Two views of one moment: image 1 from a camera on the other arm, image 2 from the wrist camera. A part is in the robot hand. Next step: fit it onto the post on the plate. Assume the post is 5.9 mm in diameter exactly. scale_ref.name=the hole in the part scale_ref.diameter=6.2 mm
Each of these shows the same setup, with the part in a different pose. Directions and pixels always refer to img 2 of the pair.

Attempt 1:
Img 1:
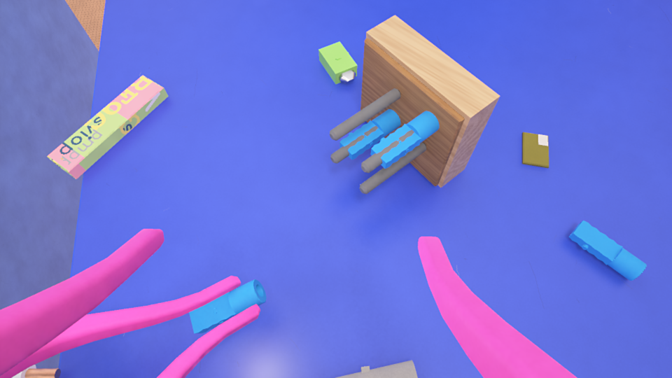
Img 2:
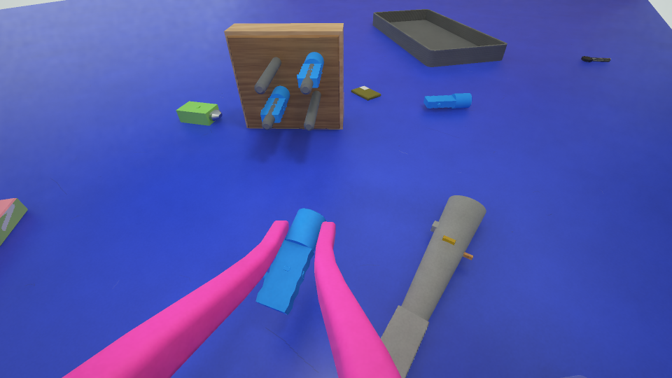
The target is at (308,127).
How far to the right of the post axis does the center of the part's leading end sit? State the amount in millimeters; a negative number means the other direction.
10
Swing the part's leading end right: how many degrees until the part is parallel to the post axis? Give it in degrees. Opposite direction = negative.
-12
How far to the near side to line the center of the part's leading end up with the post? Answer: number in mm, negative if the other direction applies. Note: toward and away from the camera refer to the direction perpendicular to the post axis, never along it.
-3
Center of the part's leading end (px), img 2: (312,215)
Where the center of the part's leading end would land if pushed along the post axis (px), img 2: (326,126)
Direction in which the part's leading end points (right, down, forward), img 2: [0.34, -0.82, 0.46]

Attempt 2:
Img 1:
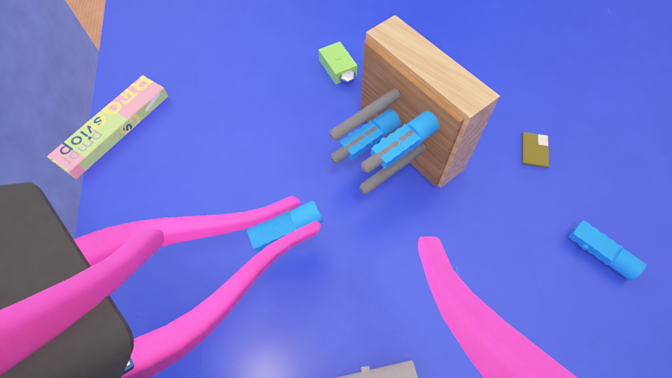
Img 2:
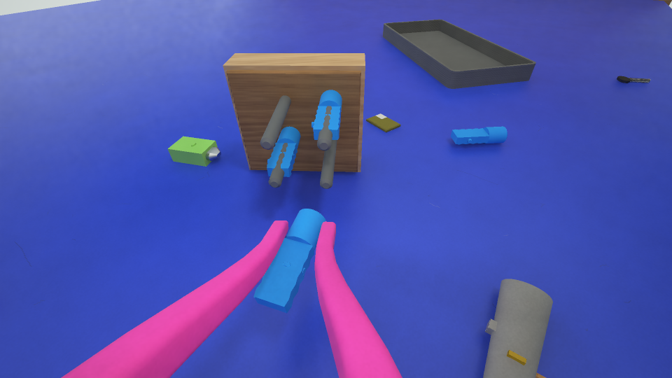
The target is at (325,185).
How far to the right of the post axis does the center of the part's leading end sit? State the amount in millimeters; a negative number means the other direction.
-4
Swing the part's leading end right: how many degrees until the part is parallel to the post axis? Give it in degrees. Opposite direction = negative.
-14
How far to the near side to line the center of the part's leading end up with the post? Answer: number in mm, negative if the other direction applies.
-5
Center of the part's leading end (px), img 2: (312,218)
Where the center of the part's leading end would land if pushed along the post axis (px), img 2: (319,176)
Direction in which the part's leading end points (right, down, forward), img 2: [0.32, -0.71, 0.63]
